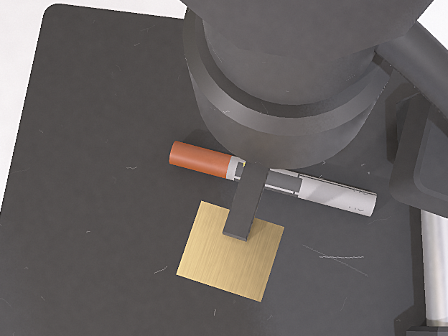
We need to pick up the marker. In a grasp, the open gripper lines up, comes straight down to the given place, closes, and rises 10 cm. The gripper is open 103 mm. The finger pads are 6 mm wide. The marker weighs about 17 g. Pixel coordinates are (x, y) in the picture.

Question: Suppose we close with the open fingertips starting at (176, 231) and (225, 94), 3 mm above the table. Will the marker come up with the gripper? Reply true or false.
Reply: true
